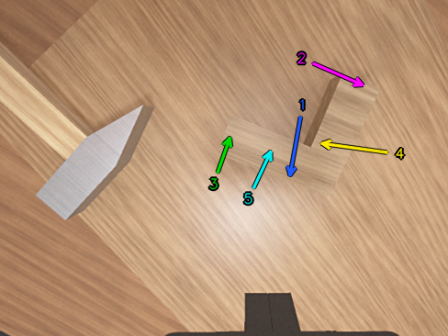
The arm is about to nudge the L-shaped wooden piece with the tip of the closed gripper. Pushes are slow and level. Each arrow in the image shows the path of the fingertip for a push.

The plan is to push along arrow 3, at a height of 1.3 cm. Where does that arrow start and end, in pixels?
From [217, 171] to [229, 138]

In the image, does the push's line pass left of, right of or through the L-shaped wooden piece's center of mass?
Left of it

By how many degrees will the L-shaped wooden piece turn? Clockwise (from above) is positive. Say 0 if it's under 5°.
17
